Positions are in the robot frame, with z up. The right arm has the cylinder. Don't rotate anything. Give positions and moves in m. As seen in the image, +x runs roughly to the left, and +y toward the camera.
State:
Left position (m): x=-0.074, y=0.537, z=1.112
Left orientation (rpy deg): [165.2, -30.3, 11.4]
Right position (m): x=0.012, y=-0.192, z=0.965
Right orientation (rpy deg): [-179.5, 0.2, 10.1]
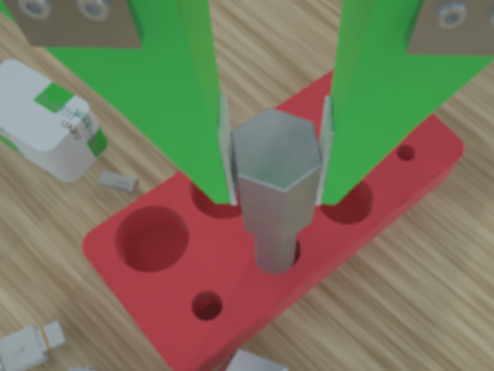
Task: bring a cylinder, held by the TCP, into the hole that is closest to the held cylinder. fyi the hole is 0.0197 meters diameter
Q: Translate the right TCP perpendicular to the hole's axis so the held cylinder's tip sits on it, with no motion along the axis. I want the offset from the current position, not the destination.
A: x=-0.002, y=-0.004, z=0.000
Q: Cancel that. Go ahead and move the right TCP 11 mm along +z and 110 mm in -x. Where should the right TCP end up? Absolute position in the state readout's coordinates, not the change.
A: x=-0.098, y=-0.192, z=0.976
